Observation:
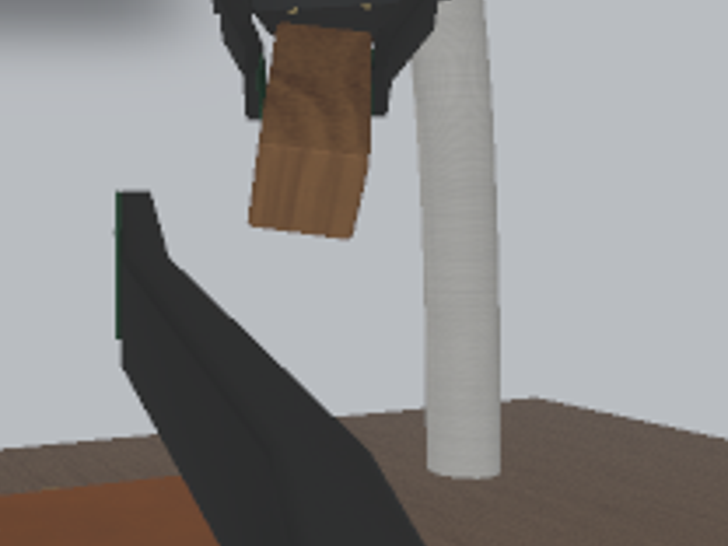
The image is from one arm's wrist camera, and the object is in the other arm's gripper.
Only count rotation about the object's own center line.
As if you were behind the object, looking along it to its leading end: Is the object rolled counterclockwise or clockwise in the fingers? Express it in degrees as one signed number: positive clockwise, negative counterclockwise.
-11
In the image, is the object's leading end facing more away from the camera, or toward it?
toward
